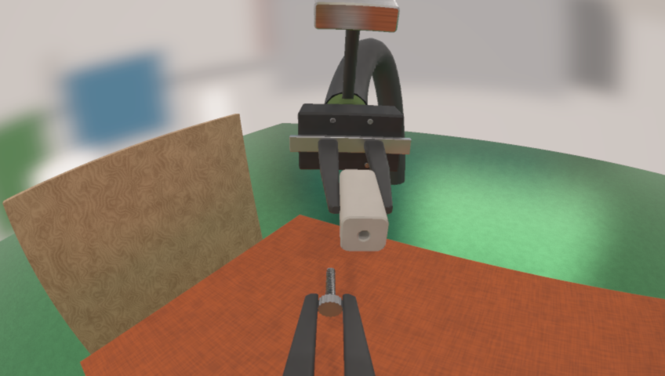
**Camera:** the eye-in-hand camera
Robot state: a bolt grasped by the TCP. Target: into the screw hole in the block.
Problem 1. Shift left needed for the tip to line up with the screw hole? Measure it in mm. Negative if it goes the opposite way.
-18.1

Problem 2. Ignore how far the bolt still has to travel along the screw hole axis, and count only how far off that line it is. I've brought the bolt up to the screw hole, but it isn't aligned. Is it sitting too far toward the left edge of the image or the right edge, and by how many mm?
The left edge, 18.1 mm

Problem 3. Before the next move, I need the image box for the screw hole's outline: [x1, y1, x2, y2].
[358, 231, 369, 240]

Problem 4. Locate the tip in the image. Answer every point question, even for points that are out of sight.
(330, 270)

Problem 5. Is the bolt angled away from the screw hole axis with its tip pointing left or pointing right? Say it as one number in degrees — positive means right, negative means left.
0

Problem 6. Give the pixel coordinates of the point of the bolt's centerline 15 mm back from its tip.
(330, 290)

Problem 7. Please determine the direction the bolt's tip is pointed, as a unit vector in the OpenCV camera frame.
[0.00, -0.46, 0.89]

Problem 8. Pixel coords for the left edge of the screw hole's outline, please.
(358, 236)

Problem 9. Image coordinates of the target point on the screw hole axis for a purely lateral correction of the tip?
(364, 237)

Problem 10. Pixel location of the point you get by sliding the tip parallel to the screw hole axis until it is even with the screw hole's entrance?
(330, 268)

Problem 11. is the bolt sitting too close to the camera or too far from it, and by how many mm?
too far from the camera, 21.4 mm

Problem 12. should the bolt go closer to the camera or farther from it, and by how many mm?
closer to the camera, 21.4 mm

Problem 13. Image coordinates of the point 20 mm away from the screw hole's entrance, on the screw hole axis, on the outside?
(367, 262)

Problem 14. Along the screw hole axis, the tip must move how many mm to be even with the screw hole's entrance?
1.6 mm

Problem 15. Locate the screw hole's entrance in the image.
(363, 235)

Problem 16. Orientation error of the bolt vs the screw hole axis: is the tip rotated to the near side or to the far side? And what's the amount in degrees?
0 degrees

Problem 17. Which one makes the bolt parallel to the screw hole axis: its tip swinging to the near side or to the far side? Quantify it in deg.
0 degrees
